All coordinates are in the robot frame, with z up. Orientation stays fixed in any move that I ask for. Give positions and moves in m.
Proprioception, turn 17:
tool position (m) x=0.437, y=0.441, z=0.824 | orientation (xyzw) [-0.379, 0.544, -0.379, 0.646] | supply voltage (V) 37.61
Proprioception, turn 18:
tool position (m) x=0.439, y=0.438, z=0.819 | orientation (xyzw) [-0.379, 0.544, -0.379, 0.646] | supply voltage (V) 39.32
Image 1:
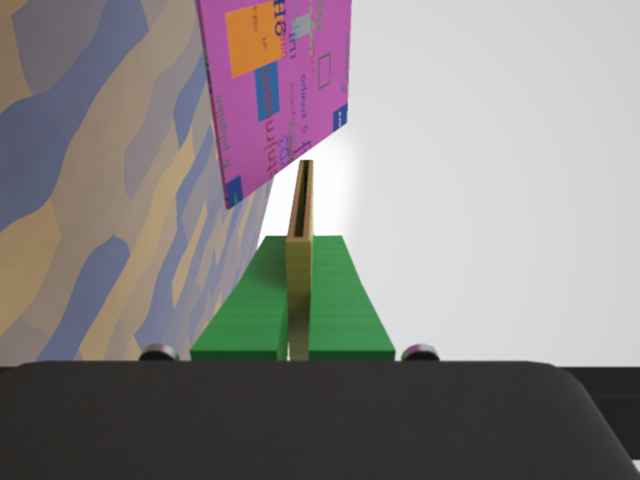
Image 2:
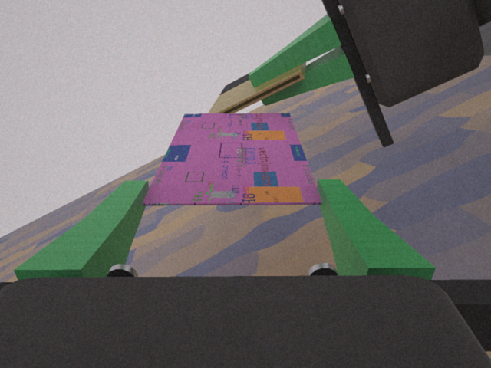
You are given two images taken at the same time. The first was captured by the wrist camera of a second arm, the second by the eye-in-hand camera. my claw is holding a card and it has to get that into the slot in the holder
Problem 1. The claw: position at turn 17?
x=0.437, y=0.441, z=0.824
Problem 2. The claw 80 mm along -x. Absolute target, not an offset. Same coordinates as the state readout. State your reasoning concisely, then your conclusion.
Now at x=0.439, y=0.438, z=0.819
Move by x=-0.080, y=0.000, z=0.000
x: 0.439 - 0.080 = 0.359
y: 0.438 + 0.000 = 0.438
z: 0.819 + 0.000 = 0.819
Answer: x=0.359, y=0.438, z=0.819
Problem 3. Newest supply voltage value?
39.32 V
